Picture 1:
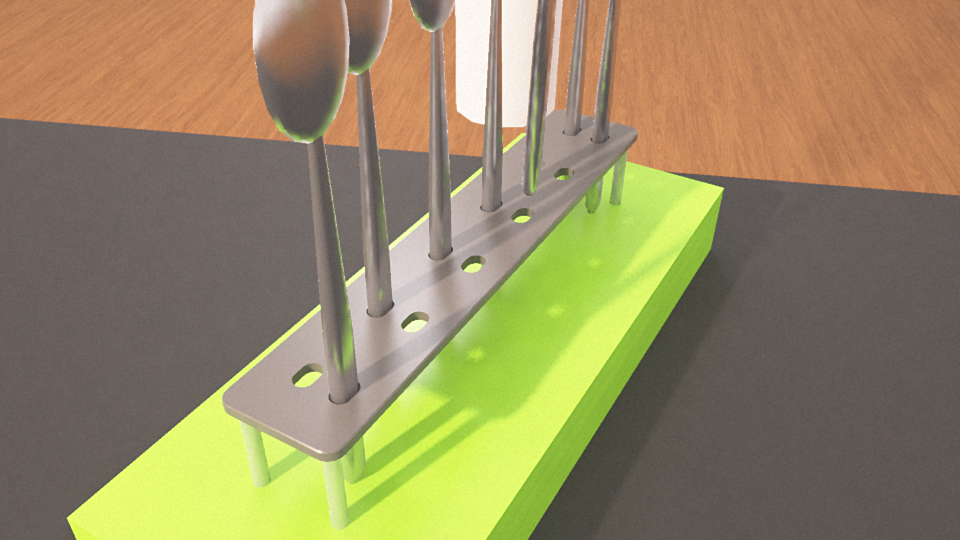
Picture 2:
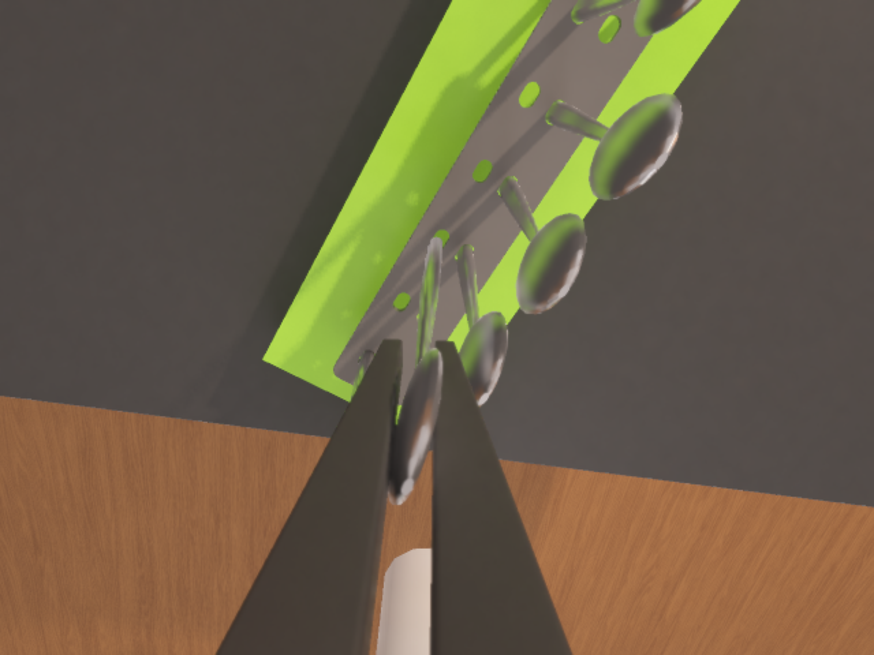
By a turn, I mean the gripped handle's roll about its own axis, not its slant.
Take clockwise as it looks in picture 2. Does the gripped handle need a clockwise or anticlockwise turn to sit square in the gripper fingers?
Anticlockwise

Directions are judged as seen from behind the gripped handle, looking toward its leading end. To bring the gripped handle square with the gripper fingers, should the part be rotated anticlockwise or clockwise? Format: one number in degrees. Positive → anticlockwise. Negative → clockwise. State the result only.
19

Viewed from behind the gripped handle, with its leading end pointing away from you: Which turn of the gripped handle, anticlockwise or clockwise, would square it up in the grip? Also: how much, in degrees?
Anticlockwise, 19°

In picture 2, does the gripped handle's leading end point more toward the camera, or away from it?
Away

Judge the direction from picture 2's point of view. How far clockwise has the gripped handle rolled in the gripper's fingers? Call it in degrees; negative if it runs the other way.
19
